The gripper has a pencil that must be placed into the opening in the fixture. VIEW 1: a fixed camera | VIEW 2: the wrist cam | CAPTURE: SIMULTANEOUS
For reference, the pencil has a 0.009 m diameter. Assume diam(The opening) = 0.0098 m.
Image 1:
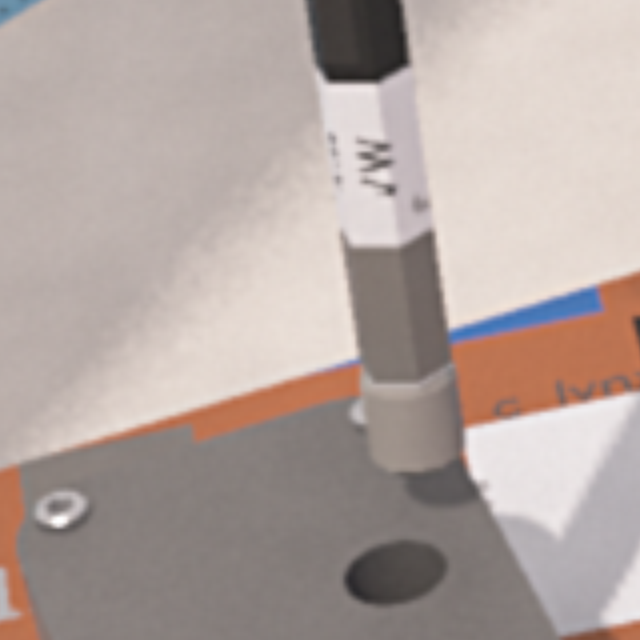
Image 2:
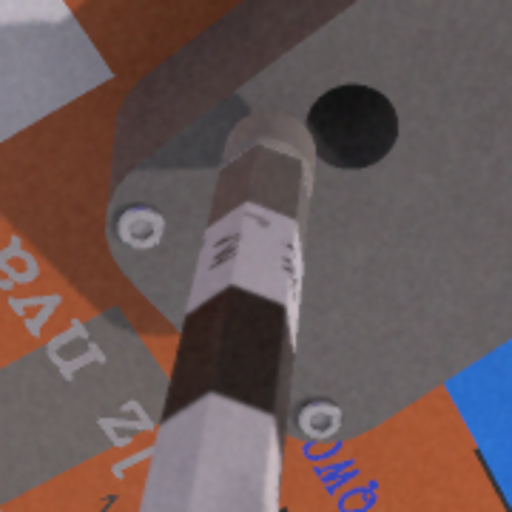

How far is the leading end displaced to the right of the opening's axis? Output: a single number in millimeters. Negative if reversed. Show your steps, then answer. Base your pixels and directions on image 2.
Leading end at x=271, y=149, opening at x=352, y=127
Gap along the axis ≈ 6.9 mm
Pushed straight in, it lands at x=267, y=126
Its miss has a component of 82.5 px to the left
Scale that way ≈ 9.58 px/mm
Offset = 82.5 / 9.58 = 8.6 mm
Final answer: -8.6
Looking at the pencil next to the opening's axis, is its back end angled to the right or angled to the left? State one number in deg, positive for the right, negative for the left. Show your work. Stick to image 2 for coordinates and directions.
Leading end at x=271, y=149
50 mm back along its center line: x=230, y=394
If it were straight, that would be at x=309, y=395
The difference has a component of 76.9 px to the left
At about 13.8 px/mm, that's 76.9 / 13.8 = 5.6 mm
Its back end leans asin(5.6 / 50) = 6° that way, so its leading end points to the right
Final answer: -6
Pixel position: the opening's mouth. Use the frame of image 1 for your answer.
x=395, y=572
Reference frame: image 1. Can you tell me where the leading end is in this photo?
x=419, y=456
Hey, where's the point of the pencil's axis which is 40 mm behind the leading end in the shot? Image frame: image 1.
x=364, y=72
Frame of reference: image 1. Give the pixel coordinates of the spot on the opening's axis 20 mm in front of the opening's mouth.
x=357, y=399
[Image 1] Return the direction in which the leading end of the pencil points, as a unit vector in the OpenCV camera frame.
[0.11, 0.85, 0.51]
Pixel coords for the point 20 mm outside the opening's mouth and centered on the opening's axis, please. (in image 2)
x=374, y=200
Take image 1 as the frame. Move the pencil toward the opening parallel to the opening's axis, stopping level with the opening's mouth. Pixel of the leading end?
x=432, y=515
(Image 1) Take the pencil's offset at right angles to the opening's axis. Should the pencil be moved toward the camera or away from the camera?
toward the camera
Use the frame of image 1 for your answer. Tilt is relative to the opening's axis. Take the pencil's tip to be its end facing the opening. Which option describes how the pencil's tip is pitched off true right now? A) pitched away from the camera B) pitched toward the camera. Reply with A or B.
B
